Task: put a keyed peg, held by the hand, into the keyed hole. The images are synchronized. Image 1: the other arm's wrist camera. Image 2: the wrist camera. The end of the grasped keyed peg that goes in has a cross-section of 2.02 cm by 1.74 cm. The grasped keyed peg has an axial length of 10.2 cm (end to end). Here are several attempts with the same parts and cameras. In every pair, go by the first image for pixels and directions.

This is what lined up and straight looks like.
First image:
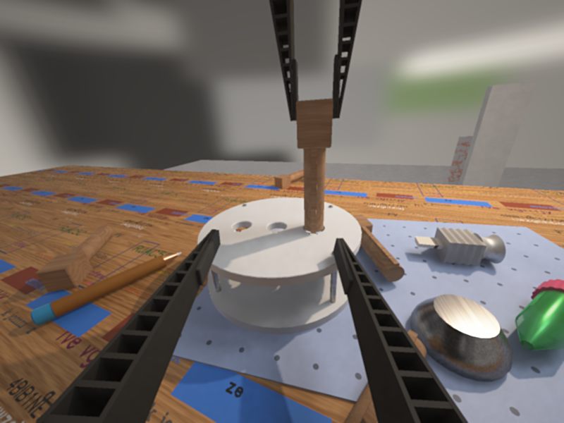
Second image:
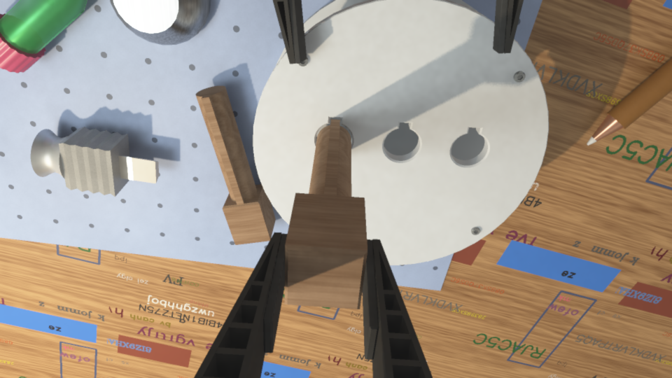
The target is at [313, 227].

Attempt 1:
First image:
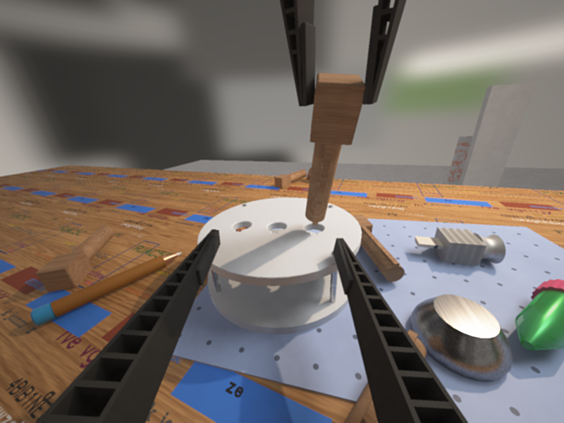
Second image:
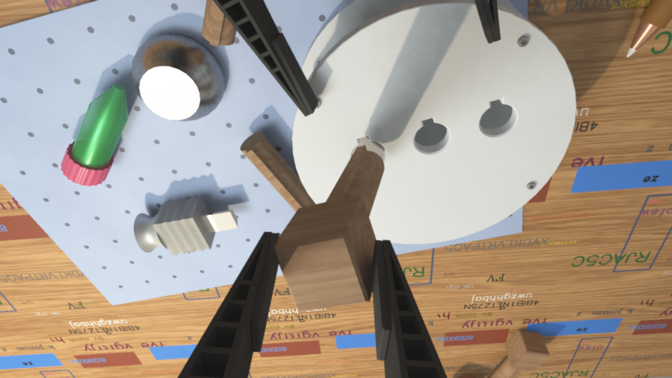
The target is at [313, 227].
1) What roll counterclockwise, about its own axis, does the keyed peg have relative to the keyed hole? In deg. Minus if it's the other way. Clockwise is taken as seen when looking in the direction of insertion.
2
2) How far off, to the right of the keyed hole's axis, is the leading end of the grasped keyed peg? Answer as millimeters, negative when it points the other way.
1.0

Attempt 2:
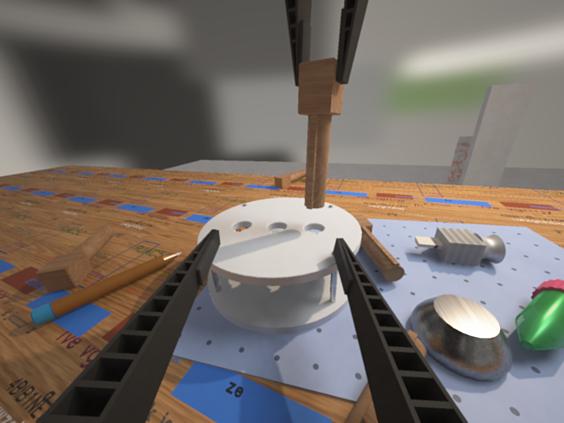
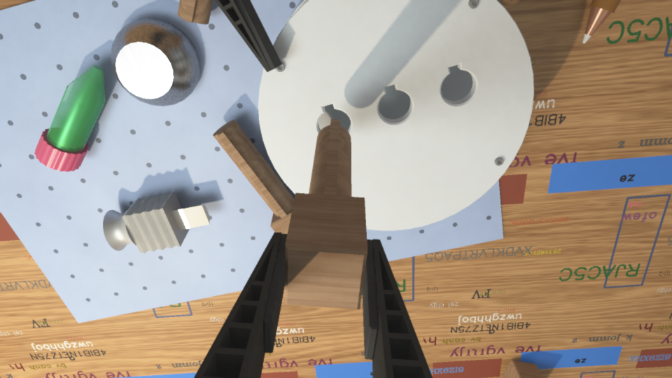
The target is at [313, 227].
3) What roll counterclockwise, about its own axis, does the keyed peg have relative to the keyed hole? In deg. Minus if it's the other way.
-22
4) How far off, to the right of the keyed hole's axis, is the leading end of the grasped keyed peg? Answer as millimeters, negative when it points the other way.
0.3

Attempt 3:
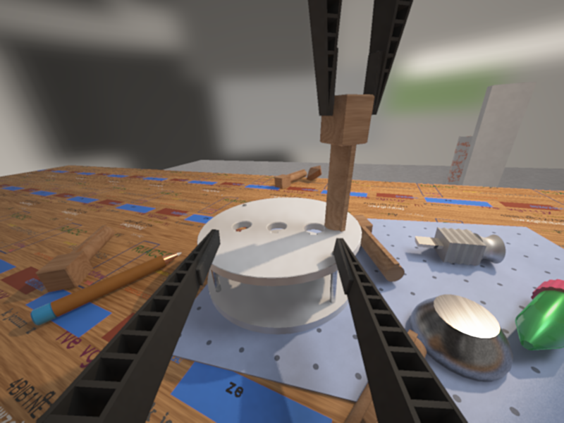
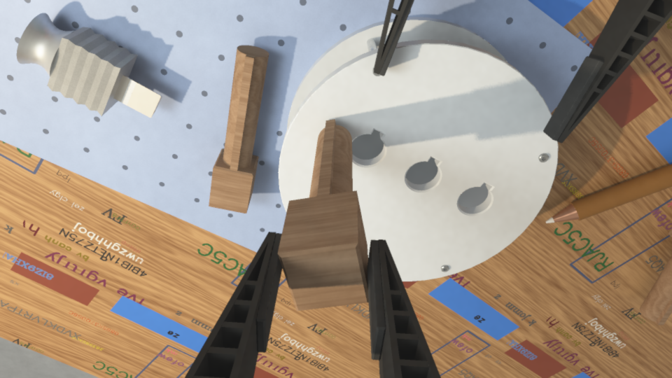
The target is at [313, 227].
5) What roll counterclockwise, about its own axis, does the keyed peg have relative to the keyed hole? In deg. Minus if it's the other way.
38
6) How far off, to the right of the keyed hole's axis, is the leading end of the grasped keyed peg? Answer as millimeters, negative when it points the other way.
18.0
